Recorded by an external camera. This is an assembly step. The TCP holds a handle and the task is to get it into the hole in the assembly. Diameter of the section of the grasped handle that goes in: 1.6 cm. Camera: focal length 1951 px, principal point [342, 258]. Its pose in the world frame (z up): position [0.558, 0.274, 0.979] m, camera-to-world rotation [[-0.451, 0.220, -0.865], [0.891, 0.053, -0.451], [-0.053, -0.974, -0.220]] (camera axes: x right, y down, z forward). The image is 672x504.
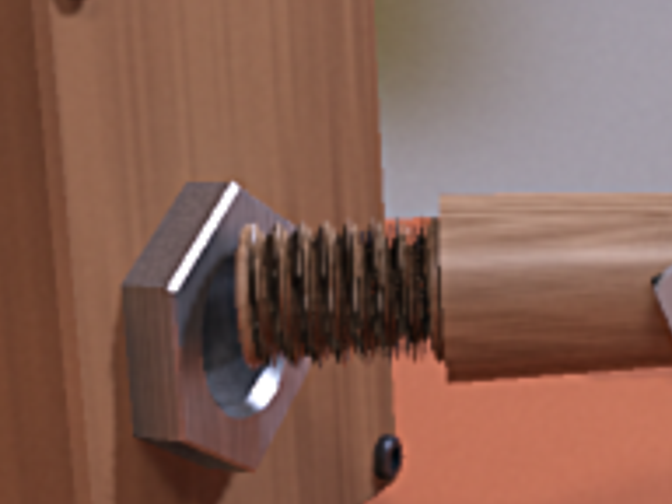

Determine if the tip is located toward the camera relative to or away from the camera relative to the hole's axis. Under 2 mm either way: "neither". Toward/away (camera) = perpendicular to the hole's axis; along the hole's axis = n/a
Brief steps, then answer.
Tip at [245, 297], hole at [246, 331]
Gap along the axis ≈ 3.0 mm
Pushed straight in, it lands at [221, 295]
Its miss has a component of 28.4 px toward the camera
Scale that way ≈ 4.62 px/mm
Offset = 28.4 / 4.62 = 6.1 mm
So: toward
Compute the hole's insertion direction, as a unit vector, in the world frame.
[0.00, -1.00, 0.00]
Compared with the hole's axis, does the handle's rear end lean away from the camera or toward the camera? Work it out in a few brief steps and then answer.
If it were straight, the handle would be seen about 60° from end-on
It's seen about 83° from end-on
Its rear end leans 83 - 60 = 23° away from the camera, so its tip points toward the camera
So: away
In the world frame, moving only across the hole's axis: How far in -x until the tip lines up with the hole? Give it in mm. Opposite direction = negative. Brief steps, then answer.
Move down in the image ≈ 3.6 mm, along [0.28, 0.00, -0.96]
Move away from the camera ≈ 6.2 mm, along [-0.96, 0.00, -0.28]
x: 3.6 × 0.28 + 6.2 × -0.96 = -4.9 mm
So: 4.9
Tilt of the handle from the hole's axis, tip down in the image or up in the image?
down
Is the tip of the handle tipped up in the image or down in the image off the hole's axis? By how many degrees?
down, 7 degrees
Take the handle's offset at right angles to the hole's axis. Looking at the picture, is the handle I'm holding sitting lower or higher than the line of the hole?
higher
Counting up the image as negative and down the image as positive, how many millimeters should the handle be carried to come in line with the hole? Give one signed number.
+3.6 mm
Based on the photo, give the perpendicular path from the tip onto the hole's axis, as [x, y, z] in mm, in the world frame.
[-4.9, 0.0, -5.2]
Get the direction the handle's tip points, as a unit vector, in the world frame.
[0.39, -0.92, -0.01]
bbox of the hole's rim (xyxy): [207, 255, 283, 406]
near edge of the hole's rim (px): [208, 328]
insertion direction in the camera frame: [-0.89, -0.05, 0.45]
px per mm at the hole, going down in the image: 9.1
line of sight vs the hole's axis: 61 degrees
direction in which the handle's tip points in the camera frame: [-1.00, 0.04, 0.08]
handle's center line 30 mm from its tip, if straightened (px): [508, 316]
